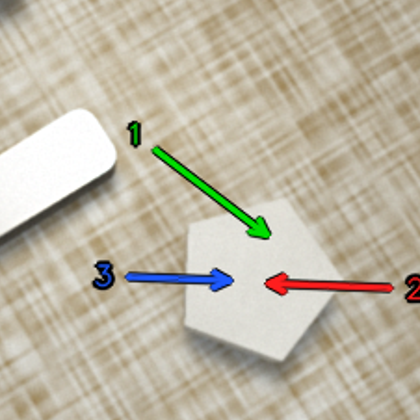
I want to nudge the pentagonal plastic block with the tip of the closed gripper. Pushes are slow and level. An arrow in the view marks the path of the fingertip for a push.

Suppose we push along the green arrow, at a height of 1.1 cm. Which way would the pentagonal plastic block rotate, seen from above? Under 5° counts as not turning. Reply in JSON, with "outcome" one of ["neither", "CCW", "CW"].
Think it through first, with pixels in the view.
The push goes from (155, 150) to (266, 234).
In the view, it goes mostly right.
The center of mass is at (253, 280).
The push's line passes above the center of mass.
Pushing right, above the center of mass, turns it clockwise.
Answer: {"outcome": "CW"}
